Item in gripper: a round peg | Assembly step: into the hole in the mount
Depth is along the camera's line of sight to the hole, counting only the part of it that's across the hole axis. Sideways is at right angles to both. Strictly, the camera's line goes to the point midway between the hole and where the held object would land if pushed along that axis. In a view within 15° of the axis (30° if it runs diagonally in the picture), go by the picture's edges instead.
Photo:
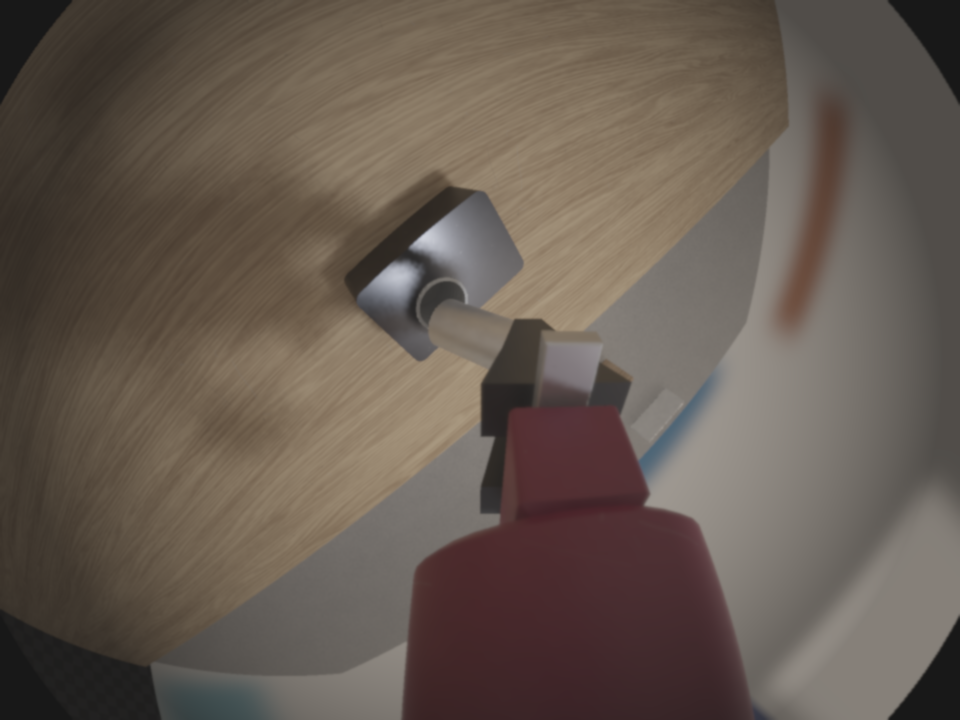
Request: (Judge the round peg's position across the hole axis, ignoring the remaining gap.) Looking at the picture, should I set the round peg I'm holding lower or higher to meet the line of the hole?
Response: higher
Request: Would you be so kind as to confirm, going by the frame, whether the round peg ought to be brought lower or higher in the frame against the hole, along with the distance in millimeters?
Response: Higher, 7.1 mm
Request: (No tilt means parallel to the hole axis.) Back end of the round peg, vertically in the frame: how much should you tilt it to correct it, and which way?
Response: 16°, down
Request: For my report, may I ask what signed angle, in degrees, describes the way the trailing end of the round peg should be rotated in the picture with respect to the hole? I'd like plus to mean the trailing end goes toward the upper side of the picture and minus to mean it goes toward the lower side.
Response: -16°
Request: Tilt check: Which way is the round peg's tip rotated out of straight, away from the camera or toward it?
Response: The tip is rotated 14° toward the camera.
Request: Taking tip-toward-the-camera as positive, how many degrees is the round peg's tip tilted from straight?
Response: 14 degrees
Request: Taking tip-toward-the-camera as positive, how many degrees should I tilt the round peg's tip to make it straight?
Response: -14 degrees
